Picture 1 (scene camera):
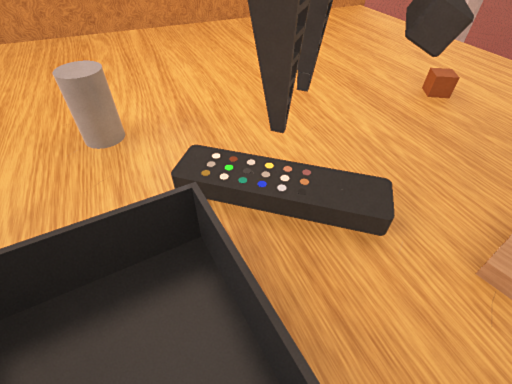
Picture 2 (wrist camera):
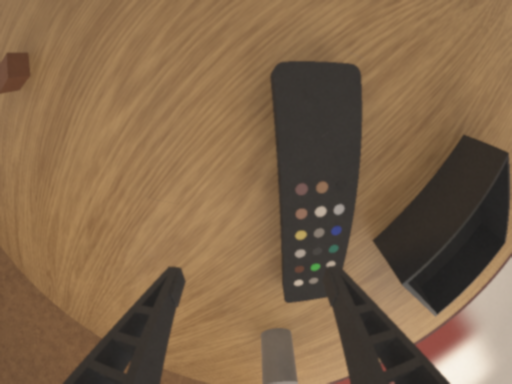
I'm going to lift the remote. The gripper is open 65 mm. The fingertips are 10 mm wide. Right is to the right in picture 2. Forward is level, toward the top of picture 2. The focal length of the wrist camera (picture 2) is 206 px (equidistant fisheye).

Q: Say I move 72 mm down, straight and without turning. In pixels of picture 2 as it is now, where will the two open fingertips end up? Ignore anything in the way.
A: [209, 202] and [297, 201]

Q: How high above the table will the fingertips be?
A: -12 mm

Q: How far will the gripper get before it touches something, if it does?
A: About 42 mm
